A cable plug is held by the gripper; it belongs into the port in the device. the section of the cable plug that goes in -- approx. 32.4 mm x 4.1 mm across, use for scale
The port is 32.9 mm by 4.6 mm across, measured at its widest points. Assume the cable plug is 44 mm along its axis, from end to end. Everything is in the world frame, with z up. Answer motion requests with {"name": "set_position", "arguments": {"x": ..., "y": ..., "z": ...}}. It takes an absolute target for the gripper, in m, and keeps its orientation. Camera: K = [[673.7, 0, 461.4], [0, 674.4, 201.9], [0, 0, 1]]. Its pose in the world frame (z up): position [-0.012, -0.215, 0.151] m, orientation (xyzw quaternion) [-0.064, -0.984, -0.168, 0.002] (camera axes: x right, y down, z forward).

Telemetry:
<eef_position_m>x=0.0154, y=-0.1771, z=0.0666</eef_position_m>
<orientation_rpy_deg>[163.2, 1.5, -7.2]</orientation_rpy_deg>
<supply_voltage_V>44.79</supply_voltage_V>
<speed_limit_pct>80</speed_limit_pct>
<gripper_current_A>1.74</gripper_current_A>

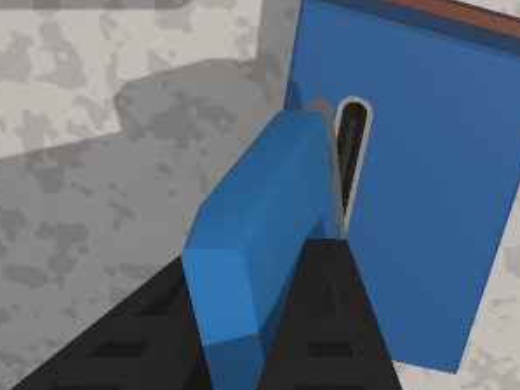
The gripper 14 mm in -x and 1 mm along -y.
{"name": "set_position", "arguments": {"x": 0.0014, "y": -0.1781, "z": 0.0666}}
